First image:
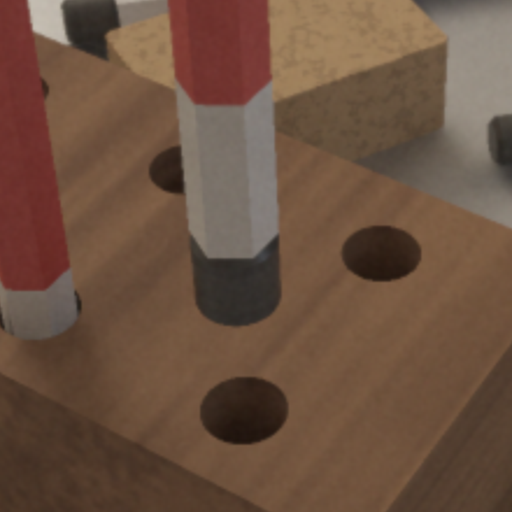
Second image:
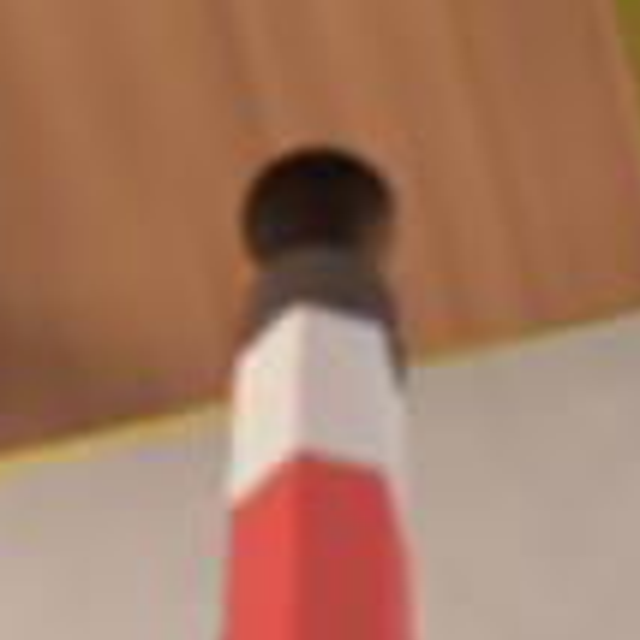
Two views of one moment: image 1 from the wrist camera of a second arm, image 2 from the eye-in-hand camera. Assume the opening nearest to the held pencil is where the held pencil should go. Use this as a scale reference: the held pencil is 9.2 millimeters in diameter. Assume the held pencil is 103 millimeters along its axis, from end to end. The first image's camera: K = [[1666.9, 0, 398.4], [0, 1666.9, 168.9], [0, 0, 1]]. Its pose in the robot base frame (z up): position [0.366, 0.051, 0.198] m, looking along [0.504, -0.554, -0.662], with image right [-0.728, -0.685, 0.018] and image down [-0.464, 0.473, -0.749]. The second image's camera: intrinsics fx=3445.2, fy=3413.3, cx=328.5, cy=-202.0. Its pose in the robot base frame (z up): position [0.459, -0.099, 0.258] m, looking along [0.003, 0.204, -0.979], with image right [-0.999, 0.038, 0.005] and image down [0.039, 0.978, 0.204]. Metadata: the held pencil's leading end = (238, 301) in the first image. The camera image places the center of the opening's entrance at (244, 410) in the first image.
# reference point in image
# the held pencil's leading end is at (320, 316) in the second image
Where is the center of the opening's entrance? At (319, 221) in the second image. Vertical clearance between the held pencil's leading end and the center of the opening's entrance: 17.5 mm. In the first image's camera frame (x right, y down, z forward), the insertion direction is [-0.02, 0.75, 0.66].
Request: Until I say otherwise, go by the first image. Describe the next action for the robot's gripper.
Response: It's lined up and straight, so push it straight in.
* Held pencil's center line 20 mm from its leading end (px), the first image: (228, 159)
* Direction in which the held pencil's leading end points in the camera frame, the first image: [-0.02, 0.75, 0.66]
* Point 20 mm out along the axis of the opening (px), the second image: (320, 335)
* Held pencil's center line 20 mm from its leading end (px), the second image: (319, 451)
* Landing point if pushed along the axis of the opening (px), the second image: (320, 218)
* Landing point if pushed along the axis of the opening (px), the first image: (245, 409)

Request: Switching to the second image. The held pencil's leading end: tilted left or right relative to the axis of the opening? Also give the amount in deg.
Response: 0°
